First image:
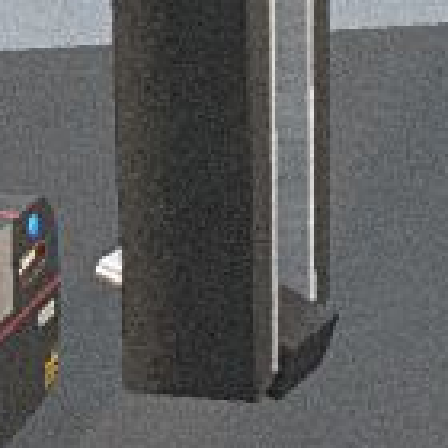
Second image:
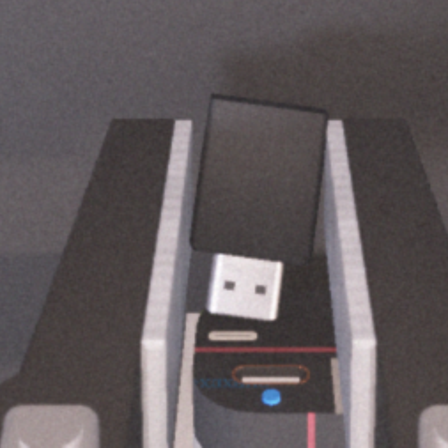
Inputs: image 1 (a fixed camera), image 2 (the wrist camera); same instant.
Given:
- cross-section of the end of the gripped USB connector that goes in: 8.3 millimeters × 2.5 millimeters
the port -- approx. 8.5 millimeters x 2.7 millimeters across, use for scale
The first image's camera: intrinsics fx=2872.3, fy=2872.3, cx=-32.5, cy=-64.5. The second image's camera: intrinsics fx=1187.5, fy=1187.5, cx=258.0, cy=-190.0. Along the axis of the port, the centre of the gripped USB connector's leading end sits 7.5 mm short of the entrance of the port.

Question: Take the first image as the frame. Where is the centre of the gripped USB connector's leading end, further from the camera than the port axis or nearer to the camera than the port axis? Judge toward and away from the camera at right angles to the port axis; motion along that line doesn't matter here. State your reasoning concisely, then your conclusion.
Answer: The first image: tip at (108, 261), port at (32, 262)
The second image: tip at (241, 314), port at (271, 374)
Let g be the gap along the axis, d the offset away from the first image's camera, and s the offset downward in the first image
s ≈ -0.7 mm
In the first image it looks 8.2 mm out along the axis: 0.96 g + 0.29 d = 8.2
In the second image it looks -3.5 mm across the axis (right is positive): -0.96 d + 0.3 s = -3.5
Solving: g = 7.5 mm, d = 3.4 mm
So: further
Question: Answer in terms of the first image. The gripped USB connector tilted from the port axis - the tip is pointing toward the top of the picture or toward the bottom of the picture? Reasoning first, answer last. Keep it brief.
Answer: Tip at (108, 261)
20 mm back along its center line: (273, 339)
If it were straight, that would be at (290, 274)
The difference has a component of 66.4 px toward the bottom of the picture
At about 9.51 px/mm, that's 66.4 / 9.51 = 7.0 mm
Its rear end leans asin(7.0 / 20) = 20° that way, so its tip points toward the top of the picture
So: up
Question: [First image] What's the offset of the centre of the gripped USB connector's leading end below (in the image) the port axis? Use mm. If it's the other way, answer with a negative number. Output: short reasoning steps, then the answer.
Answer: Tip at (108, 261), port at (32, 262)
Gap along the axis ≈ 7.5 mm
Pushed straight in, it lands at (42, 256)
Its miss has a component of 6.5 px toward the top of the picture
Scale that way ≈ 9.27 px/mm
Offset = 6.5 / 9.27 = 0.7 mm
So: -0.7
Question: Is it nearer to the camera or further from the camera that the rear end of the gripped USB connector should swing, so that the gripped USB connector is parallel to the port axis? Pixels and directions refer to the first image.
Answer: further
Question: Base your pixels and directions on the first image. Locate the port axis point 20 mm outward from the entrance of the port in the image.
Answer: (213, 275)
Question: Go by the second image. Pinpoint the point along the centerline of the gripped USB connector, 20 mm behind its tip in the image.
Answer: (264, 139)
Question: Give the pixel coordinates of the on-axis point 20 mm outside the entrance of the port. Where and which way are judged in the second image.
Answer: (271, 218)
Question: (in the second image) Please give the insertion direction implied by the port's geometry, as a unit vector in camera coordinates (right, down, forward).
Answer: [0.00, 0.98, 0.19]
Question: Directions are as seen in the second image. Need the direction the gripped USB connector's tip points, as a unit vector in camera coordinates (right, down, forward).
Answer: [-0.14, 0.98, -0.13]
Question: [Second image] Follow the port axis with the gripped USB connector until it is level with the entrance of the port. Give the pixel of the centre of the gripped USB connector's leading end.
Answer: (241, 371)
